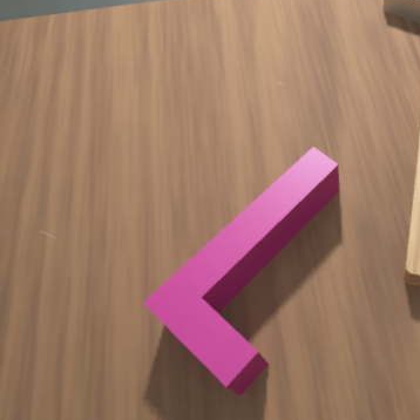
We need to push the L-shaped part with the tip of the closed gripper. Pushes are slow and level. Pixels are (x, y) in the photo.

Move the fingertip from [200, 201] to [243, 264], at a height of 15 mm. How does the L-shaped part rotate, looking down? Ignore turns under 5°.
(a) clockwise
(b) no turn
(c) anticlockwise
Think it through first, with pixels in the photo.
In the photo, it goes mostly down.
The center of mass is at [247, 263].
The push's line passes through the center of mass.
Pushing down, through the center of mass, slides it with almost no turn.
Answer: b
